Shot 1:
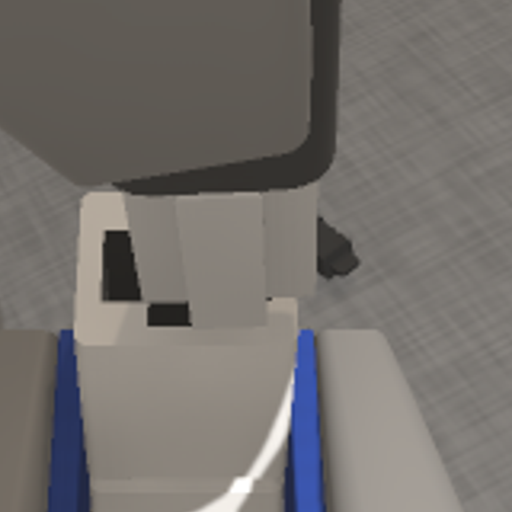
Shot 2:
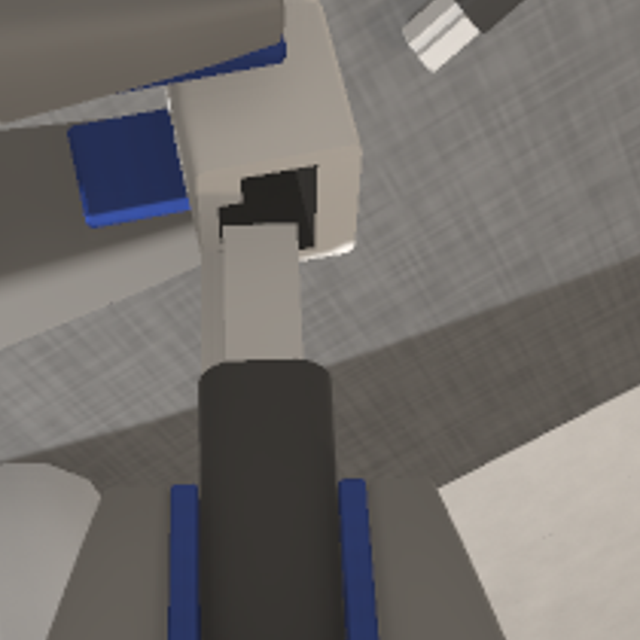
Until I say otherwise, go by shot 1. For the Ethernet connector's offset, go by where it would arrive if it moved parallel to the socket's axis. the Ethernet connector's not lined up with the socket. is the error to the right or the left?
to the right

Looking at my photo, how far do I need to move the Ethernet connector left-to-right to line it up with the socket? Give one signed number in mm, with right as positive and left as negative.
-3 mm

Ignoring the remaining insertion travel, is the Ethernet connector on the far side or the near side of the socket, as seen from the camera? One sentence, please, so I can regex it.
It is on the near side.

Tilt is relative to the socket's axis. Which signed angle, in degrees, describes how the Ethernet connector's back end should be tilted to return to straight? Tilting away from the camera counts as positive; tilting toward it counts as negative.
+10°

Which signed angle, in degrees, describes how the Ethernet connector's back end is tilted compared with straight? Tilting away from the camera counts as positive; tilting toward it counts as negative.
-10°

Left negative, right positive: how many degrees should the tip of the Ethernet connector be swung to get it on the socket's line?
-4°

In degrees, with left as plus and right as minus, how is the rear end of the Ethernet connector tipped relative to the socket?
+4°

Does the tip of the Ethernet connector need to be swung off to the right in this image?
No.
